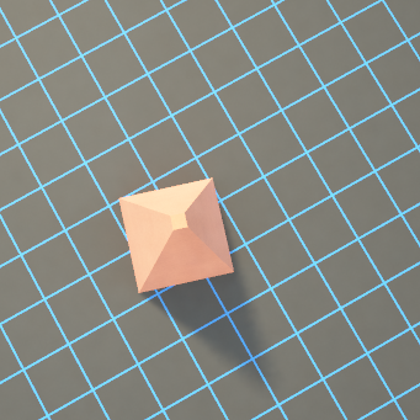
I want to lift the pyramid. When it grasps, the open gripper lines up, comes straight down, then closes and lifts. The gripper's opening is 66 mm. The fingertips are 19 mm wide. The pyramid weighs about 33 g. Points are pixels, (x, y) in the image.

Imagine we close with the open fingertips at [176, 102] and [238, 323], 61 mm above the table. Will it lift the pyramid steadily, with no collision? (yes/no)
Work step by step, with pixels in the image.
Way in: clear.
The fingers overlap it by 4 mm from their tips.
Width at the pads: 5 mm
Once gripped, the pads press on it about 15° from head-on.
Weight: about 33 g
Center of mass: [176, 232], 2 mm horizontally from the middle of where it's gripped
The pads can hold that.
Answer: yes
